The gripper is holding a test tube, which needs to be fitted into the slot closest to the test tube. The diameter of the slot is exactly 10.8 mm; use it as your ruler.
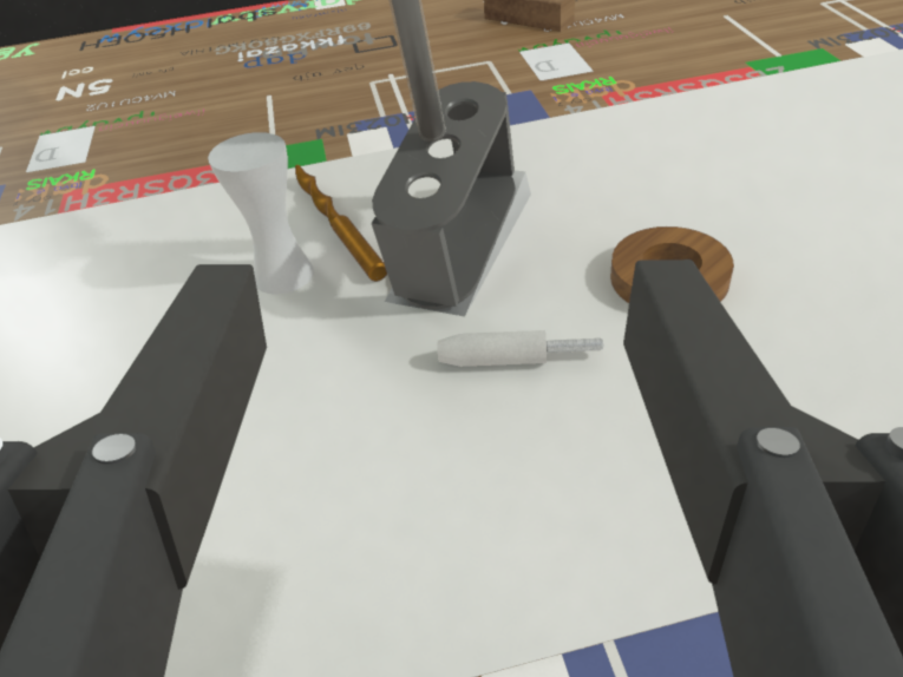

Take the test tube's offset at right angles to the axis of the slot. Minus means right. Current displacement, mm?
2.7 mm
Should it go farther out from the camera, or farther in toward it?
Farther in toward the camera, 4.1 mm.
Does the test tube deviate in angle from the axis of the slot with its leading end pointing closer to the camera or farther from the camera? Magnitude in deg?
Closer, 1.1°
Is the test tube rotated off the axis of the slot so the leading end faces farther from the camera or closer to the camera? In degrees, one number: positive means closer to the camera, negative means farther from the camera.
1.1
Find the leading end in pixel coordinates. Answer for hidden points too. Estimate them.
(432, 133)
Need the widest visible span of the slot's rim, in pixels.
32 px
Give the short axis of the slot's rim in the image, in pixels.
20 px
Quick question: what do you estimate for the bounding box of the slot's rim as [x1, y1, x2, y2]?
[427, 135, 459, 156]
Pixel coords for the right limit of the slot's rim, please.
(458, 142)
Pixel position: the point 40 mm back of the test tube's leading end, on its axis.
(409, 22)
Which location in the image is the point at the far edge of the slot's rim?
(441, 135)
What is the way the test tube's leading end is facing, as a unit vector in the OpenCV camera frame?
[0.16, 0.58, 0.80]
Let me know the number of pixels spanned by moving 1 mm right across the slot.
3.0
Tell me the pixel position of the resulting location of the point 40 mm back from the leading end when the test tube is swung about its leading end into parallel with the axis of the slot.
(409, 23)
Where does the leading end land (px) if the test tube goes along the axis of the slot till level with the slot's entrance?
(434, 139)
